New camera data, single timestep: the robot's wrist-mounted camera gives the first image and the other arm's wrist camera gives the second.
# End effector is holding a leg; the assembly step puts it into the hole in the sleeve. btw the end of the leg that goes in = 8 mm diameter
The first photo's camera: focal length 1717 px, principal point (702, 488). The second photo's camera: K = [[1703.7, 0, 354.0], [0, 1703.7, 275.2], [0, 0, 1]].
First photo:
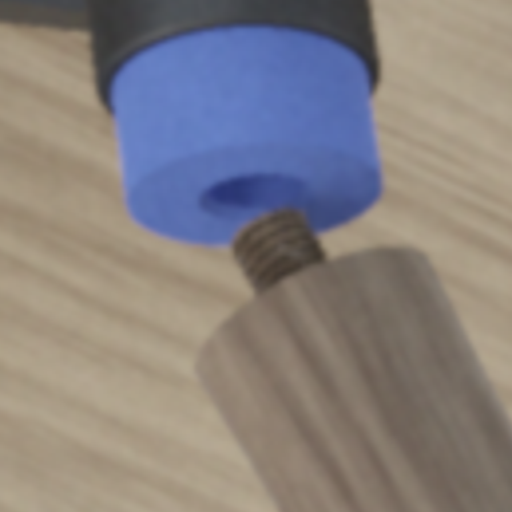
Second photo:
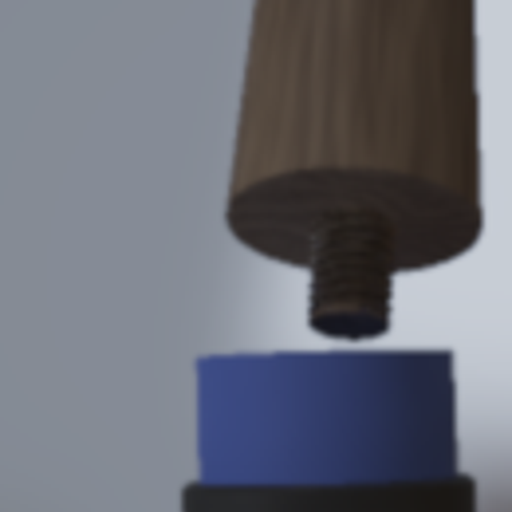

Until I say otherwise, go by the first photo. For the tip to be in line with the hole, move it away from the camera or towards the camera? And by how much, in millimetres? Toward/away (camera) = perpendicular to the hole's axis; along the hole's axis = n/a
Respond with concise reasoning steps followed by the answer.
The first photo: tip at (266, 229), hole at (257, 197)
The second photo: tip at (349, 327), hole at (325, 354)
Let g be the gap along the axis, d the offset away from the first photo's camera, and s the offset to the right in the first photo
s ≈ 0.4 mm
In the first photo it looks 3.0 mm out along the axis: 0.92 g + 0.4 d = 3.0
In the second photo it looks 2.2 mm across the axis (right is positive): 0.93 d + 0.37 s = 2.2
Solving: g = 2.3 mm, d = 2.2 mm
So: Towards, 2.2 mm
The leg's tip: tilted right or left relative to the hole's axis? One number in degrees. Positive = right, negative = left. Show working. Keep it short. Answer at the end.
Tip at (266, 229)
20 mm back along its center line: (364, 407)
If it were straight, that would be at (294, 430)
The difference has a component of 72.7 px right
At about 11.11 px/mm, that's 72.7 / 11.11 = 6.5 mm
Its rear end leans asin(6.5 / 20) = 19° that way, so its tip points left
So: -19
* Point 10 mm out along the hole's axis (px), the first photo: (271, 297)
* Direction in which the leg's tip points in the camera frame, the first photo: [-0.50, -0.85, 0.17]
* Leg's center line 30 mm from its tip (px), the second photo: (363, 39)
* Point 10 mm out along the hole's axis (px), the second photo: (322, 243)
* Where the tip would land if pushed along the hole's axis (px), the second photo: (350, 353)
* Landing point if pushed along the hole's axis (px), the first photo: (263, 207)
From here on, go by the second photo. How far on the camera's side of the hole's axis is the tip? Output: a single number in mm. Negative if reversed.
+0.5
